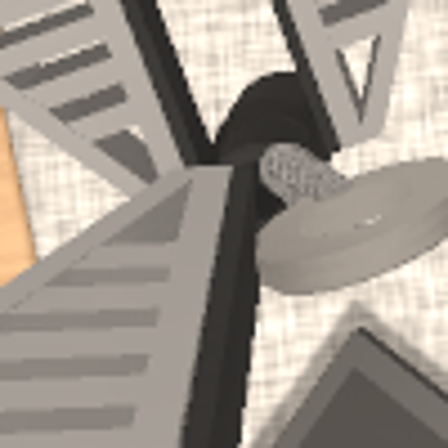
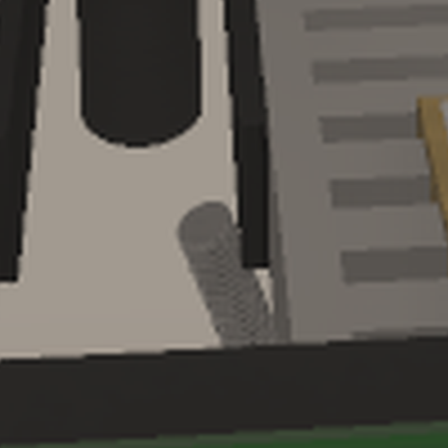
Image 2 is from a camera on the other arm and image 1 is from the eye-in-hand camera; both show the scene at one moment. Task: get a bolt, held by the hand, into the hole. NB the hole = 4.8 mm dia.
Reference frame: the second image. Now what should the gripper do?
Tilt the bolt's rear end 17.6° left and 4.7° closer to the camera, pivoting on its tip. Move the bolt 3.8 mm left and 2.4 mm farther from the camera. Then slide it straight in.
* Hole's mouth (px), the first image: (255, 193)
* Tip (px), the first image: (283, 166)
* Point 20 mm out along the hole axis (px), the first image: (229, 257)
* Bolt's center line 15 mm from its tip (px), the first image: (333, 202)
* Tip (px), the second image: (203, 223)
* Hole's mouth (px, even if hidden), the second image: (142, 113)
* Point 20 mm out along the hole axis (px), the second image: (152, 379)
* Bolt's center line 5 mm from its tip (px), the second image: (227, 282)
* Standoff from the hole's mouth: 6.6 mm
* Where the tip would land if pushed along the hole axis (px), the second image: (200, 132)
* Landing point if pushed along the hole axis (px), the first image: (289, 150)
